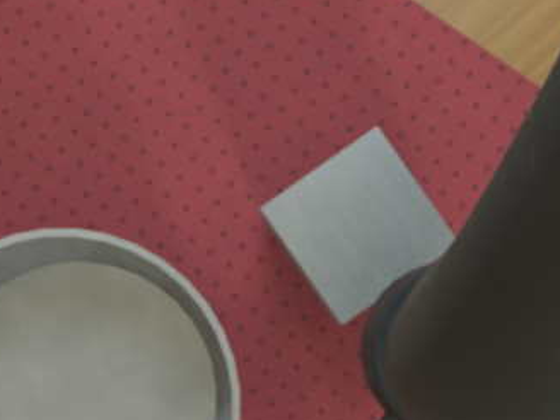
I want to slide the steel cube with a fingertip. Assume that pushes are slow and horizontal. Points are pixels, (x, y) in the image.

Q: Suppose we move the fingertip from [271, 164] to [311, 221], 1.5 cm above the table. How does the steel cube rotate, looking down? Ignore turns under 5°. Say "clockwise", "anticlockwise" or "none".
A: anticlockwise
